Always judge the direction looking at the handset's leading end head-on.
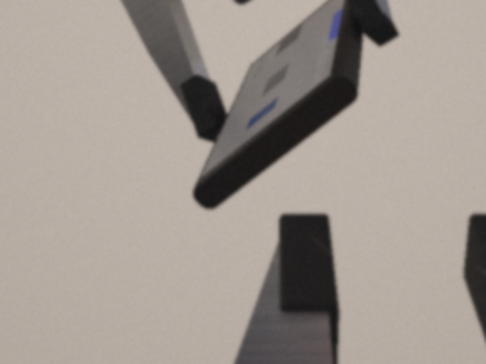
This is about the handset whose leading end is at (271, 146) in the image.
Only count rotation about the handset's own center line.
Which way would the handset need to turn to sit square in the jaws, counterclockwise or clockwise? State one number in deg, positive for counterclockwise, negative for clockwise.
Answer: -8
